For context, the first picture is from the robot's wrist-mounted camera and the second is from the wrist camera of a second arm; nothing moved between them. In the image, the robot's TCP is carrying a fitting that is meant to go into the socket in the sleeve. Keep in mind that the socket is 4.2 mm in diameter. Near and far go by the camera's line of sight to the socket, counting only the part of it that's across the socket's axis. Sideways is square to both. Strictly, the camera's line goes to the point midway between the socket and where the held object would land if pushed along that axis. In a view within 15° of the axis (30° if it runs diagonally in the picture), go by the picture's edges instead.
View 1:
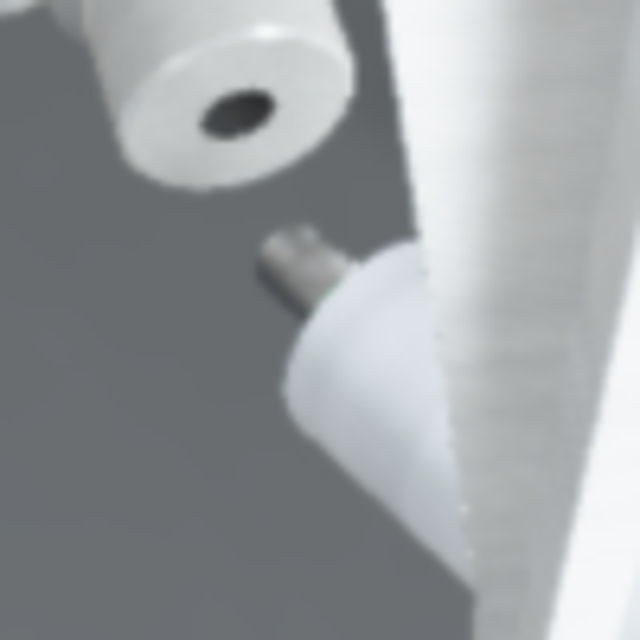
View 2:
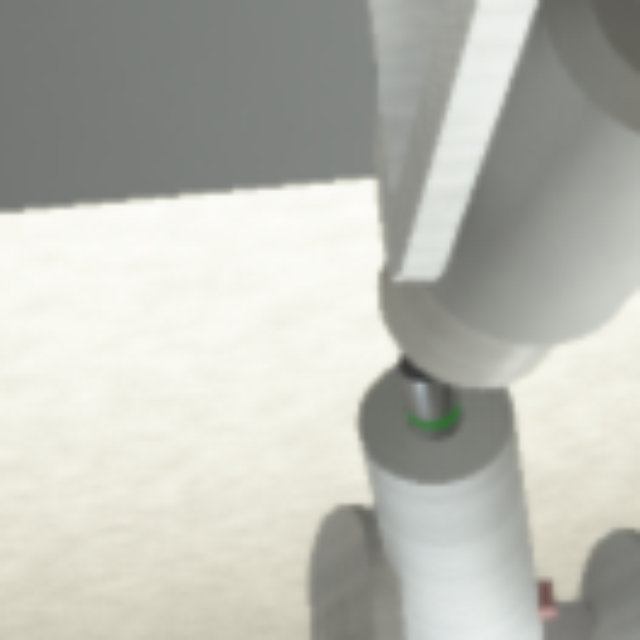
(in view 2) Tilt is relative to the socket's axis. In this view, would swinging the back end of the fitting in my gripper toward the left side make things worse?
No

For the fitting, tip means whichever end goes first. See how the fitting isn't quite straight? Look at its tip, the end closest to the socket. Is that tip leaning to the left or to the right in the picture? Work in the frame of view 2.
Left
